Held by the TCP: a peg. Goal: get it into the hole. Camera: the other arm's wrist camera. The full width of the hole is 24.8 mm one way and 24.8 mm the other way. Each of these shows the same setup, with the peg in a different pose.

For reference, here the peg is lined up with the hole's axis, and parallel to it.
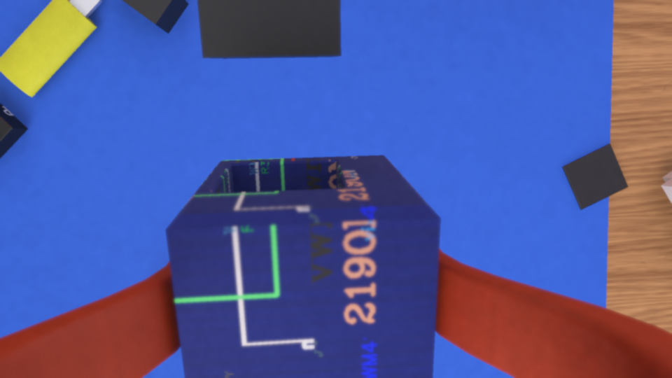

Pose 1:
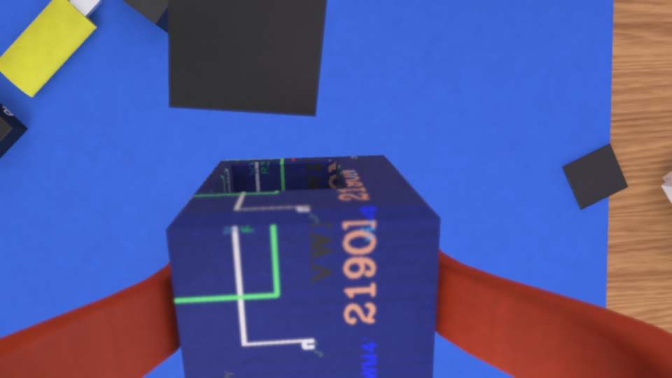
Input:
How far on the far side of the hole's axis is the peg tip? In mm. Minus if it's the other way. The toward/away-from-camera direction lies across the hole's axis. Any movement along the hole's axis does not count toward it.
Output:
-6.0
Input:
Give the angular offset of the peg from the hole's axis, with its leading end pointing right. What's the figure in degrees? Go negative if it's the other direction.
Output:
-7
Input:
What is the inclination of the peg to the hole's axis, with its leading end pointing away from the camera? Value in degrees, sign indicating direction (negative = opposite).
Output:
4
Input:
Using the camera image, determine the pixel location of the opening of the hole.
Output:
[282, 174]
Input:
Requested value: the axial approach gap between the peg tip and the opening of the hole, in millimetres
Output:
16.1

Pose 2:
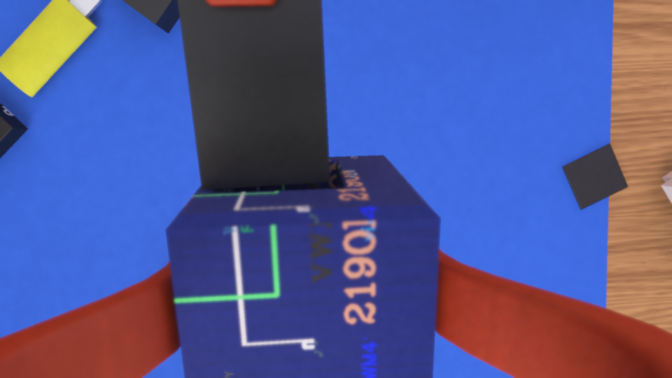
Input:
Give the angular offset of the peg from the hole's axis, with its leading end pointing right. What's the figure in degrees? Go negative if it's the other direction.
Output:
1
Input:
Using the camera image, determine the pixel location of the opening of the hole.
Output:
[282, 174]
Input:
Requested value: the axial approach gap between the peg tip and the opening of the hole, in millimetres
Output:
0.8

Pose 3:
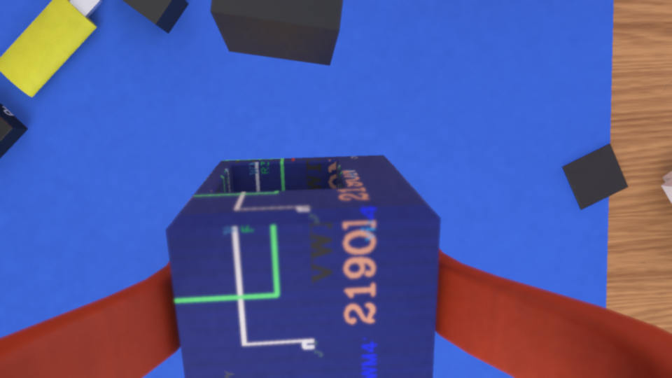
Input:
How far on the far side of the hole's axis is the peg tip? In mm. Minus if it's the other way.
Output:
6.6
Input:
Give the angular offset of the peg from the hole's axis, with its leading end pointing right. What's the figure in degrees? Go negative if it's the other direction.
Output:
-9
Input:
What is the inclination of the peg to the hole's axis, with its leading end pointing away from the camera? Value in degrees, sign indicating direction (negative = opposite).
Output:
-16
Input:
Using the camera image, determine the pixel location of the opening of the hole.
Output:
[282, 174]
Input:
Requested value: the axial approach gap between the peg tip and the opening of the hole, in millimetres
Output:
26.9

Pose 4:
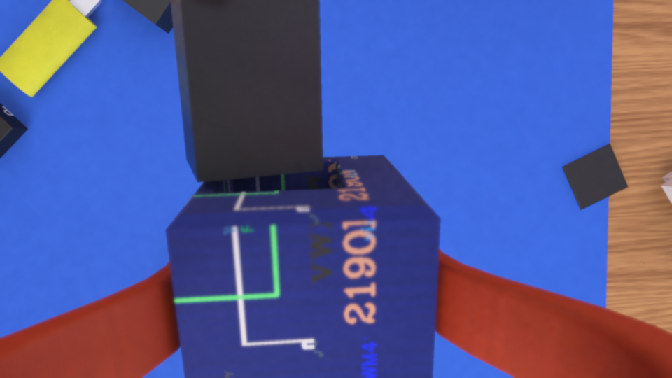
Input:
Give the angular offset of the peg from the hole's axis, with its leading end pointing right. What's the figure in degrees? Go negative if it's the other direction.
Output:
0
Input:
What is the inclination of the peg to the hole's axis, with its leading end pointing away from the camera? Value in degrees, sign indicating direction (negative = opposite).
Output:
-1
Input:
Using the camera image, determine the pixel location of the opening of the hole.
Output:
[282, 174]
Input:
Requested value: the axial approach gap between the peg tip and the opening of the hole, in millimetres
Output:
2.3

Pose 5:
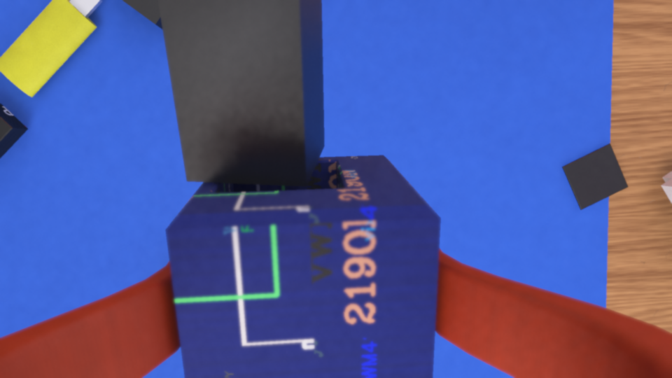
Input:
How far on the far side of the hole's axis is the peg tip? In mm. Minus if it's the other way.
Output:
3.0
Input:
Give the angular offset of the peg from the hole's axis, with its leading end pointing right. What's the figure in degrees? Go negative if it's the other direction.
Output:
1
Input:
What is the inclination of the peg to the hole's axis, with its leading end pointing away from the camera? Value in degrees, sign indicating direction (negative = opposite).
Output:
9
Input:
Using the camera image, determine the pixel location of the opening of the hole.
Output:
[282, 174]
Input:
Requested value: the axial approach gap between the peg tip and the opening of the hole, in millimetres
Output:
2.2

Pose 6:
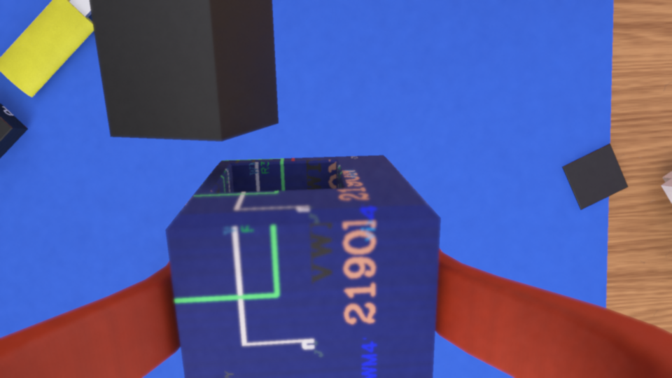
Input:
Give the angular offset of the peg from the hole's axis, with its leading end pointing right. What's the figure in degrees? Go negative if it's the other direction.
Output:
0
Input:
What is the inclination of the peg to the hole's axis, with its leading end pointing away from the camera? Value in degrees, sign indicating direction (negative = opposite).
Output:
0
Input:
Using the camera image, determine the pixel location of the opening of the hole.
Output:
[282, 174]
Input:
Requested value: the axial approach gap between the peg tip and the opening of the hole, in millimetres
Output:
9.9

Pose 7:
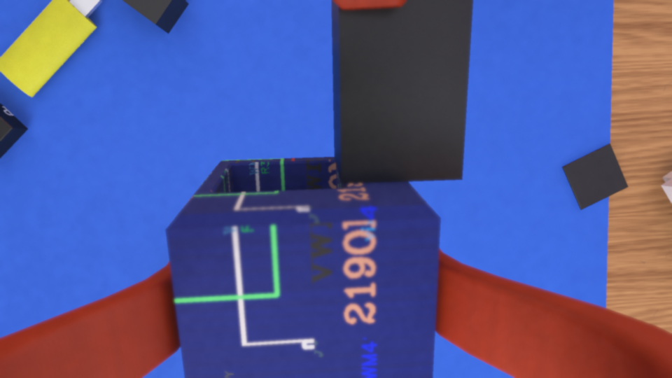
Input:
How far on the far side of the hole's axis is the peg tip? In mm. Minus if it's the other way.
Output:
3.2
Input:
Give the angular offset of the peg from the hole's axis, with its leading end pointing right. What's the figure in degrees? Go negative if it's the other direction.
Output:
0
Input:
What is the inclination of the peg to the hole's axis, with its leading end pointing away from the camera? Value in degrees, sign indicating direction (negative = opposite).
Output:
0
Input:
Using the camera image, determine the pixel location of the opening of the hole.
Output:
[282, 174]
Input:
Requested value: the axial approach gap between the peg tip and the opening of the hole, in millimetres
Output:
0.2
